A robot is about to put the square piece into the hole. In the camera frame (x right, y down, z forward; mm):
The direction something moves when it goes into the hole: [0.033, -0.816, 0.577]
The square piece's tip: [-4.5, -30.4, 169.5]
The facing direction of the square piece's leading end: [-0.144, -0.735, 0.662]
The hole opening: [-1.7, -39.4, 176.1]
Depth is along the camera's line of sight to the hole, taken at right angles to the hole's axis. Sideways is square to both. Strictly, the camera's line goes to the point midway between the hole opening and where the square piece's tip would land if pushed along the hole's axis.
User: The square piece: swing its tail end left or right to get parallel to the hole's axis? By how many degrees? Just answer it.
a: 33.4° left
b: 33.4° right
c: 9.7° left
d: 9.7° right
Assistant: c
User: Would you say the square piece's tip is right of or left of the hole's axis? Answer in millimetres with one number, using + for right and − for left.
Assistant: -2
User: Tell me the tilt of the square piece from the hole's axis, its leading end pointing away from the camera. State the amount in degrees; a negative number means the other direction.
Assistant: 7.4
